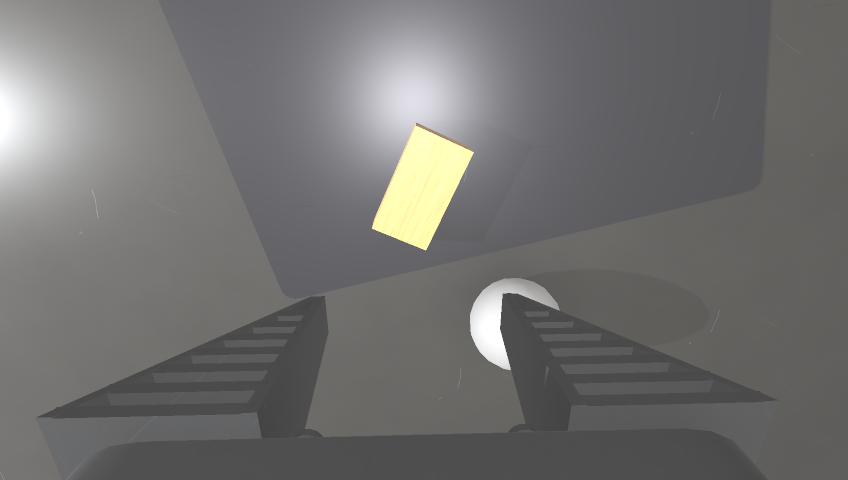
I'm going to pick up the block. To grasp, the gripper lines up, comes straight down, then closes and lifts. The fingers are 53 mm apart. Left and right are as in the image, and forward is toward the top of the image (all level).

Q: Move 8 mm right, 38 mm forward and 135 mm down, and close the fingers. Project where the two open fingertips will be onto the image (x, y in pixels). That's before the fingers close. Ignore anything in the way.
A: (379, 130) and (472, 129)

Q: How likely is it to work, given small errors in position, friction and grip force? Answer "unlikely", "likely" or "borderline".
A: unlikely
